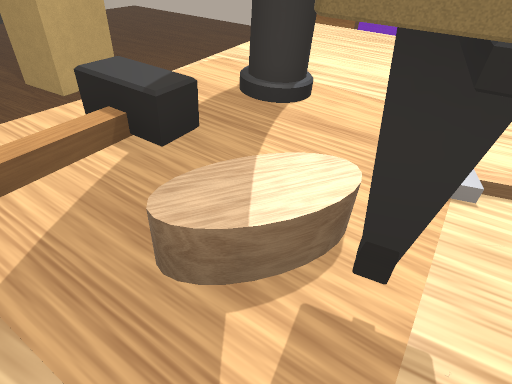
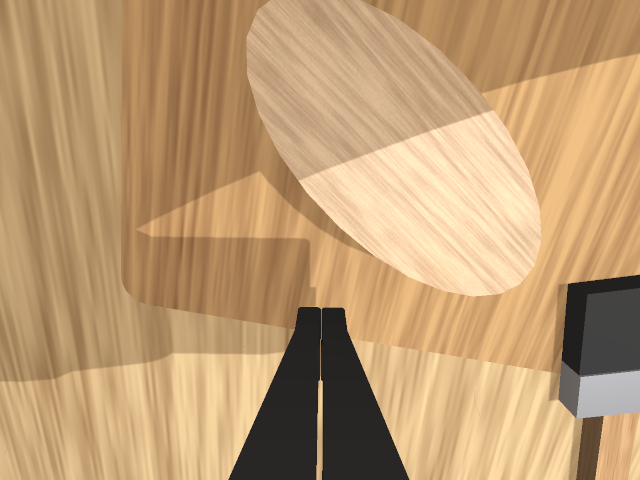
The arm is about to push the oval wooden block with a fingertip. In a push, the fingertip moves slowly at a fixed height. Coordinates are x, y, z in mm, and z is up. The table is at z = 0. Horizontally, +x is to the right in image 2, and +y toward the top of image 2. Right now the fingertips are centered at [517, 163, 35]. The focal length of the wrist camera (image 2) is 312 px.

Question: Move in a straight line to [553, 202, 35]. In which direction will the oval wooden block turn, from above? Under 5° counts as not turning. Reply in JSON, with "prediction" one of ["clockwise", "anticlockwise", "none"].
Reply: {"prediction": "anticlockwise"}

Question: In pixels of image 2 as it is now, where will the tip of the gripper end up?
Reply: [421, 226]
